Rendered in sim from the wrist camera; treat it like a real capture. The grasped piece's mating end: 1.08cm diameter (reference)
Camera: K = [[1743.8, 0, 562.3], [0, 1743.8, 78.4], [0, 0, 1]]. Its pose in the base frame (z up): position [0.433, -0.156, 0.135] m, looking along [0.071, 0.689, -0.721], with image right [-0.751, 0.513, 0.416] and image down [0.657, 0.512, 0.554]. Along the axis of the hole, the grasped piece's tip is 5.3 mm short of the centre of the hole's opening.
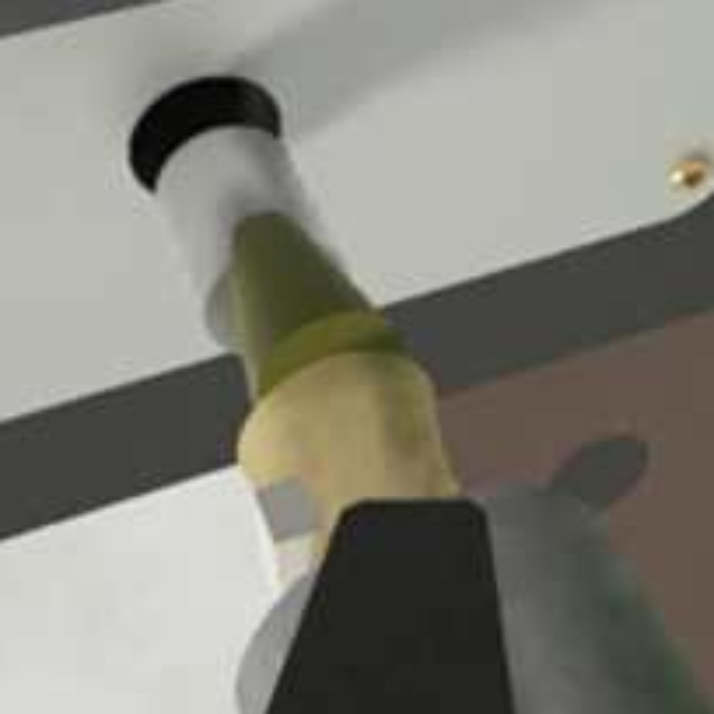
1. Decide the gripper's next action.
It's lined up and straight, so guide it straight in.
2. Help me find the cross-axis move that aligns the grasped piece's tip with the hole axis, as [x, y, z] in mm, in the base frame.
[-0.1, 0.1, 0.0]
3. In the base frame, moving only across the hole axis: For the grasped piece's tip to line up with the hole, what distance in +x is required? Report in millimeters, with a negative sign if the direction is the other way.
0
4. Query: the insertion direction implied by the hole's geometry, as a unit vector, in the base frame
[0.00, 0.00, -1.00]
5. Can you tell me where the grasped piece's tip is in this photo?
(223, 180)
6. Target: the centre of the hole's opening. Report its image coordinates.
(206, 140)
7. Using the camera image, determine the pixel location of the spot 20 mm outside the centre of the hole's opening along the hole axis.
(281, 303)
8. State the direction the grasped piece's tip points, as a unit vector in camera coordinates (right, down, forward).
[-0.42, -0.55, 0.72]
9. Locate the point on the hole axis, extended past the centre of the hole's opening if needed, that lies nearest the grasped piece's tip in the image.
(224, 180)
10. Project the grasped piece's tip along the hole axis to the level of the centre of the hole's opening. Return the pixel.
(205, 140)
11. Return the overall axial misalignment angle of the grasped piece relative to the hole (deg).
0 deg
